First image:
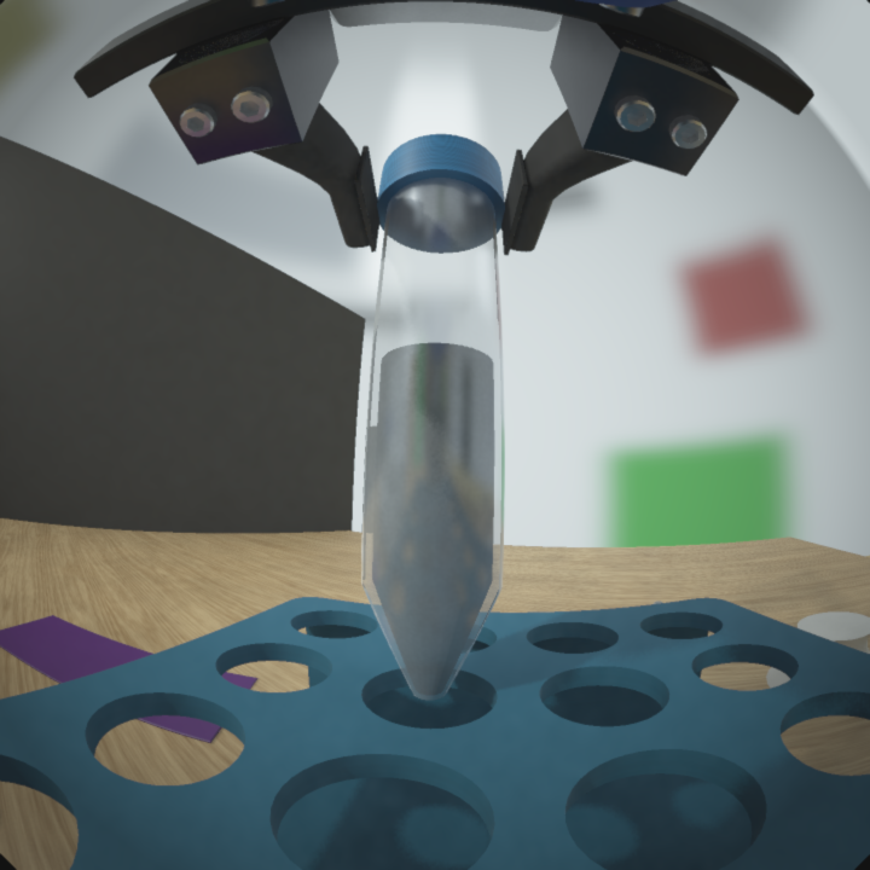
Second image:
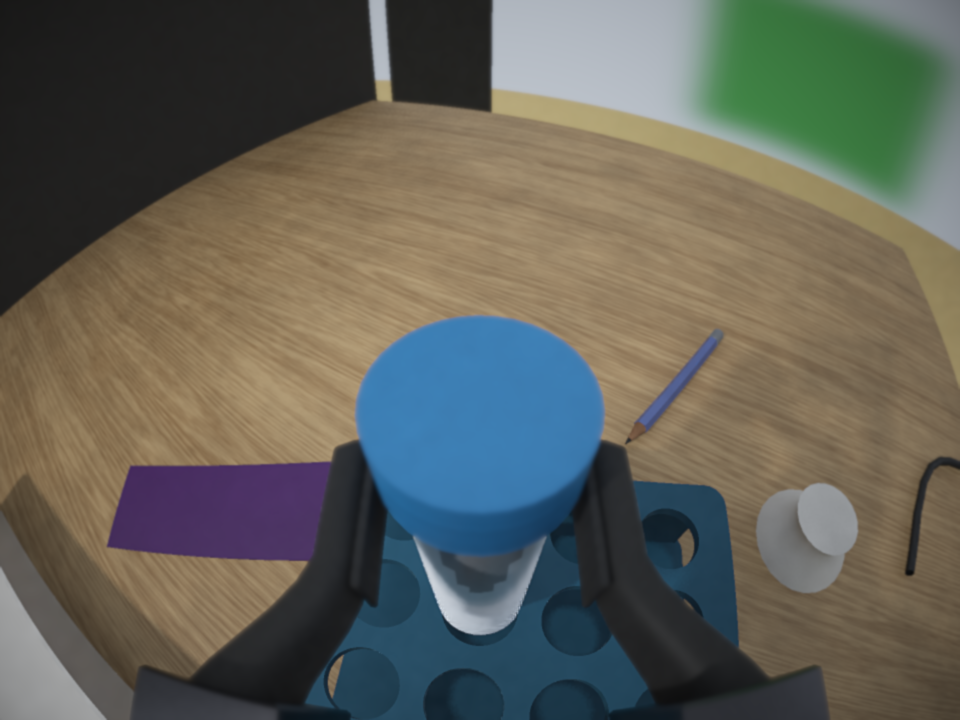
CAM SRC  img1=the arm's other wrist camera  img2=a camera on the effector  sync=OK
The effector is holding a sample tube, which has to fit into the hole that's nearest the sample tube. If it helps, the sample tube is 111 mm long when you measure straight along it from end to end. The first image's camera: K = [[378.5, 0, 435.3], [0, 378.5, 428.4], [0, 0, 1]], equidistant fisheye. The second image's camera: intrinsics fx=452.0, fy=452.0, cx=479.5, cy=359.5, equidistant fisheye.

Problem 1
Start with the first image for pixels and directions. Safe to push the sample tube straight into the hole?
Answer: Yes. It's lined up and straight, so slide it straight in.
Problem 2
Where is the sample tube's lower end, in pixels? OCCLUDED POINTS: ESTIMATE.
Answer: [429, 692]
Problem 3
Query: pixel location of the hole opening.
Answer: [429, 693]
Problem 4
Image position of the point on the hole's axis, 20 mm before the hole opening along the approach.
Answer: [431, 594]
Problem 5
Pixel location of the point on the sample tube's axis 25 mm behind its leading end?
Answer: [432, 566]
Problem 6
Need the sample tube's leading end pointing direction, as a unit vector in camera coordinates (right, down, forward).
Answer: [-0.02, 0.98, -0.18]
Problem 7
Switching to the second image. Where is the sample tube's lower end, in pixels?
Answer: [479, 610]
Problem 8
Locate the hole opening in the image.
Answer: [479, 610]
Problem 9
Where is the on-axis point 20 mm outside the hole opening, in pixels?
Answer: [479, 595]
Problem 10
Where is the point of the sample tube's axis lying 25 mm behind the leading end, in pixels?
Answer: [479, 591]
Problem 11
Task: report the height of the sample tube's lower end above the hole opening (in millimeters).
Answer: 0.1
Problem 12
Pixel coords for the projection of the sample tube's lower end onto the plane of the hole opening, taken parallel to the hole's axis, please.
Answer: [479, 610]
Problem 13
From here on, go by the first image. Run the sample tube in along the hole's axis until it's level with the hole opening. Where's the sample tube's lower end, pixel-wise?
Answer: [429, 693]
